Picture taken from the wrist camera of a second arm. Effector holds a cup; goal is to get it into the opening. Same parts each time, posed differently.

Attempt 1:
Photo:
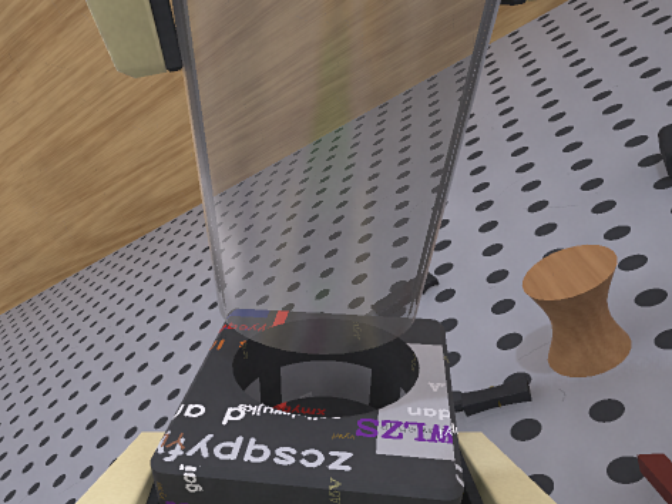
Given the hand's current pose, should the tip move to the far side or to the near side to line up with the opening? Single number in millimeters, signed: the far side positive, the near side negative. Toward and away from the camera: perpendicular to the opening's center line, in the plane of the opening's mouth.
5.6
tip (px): [317, 299]

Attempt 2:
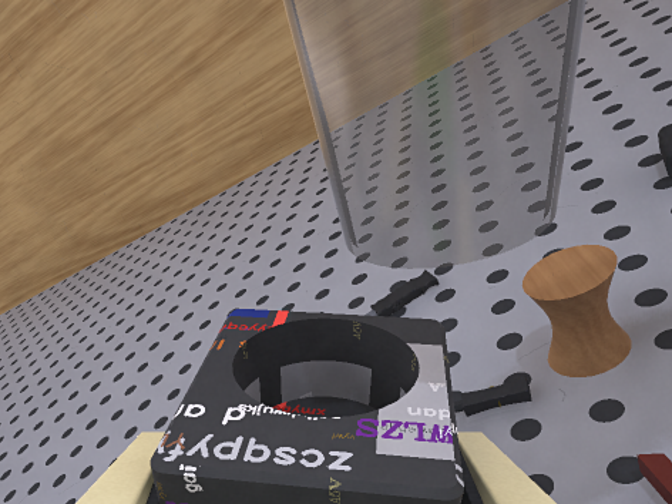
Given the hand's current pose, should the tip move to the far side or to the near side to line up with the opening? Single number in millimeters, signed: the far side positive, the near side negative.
-5.1
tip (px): [445, 220]

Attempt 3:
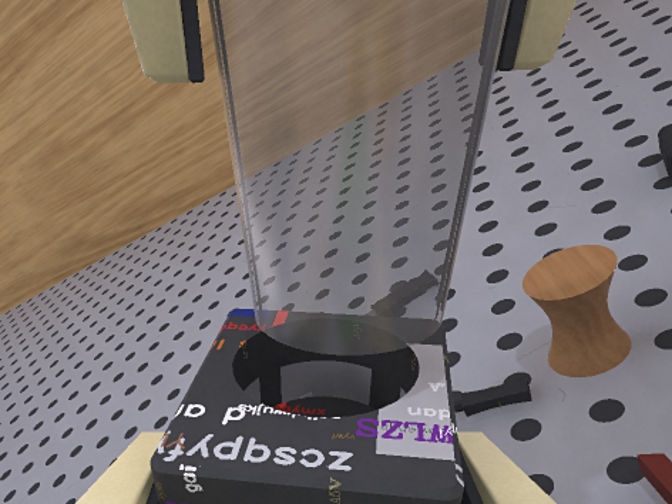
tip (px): [347, 311]

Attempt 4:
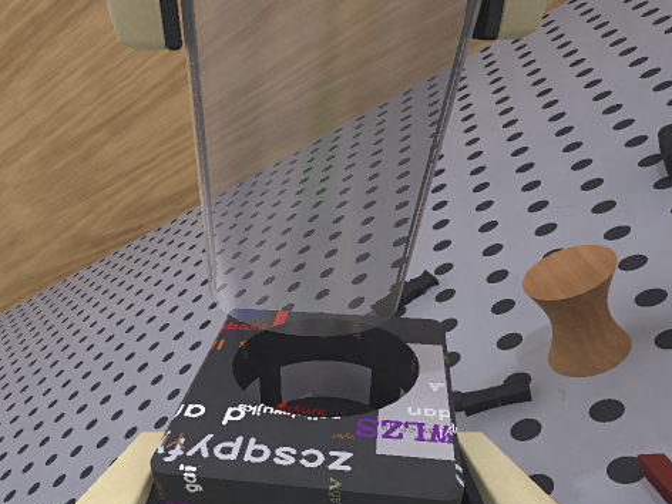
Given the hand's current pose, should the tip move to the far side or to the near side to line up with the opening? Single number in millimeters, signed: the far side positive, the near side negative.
-0.7
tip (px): [304, 290]

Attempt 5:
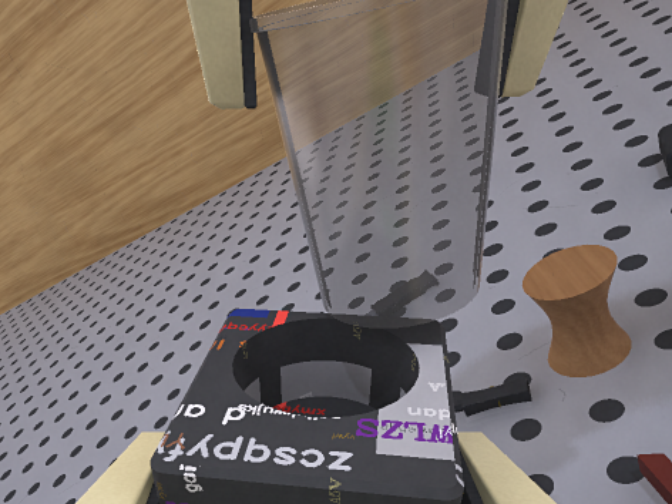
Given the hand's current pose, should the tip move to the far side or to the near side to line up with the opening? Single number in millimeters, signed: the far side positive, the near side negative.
-27.1
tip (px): [398, 289]
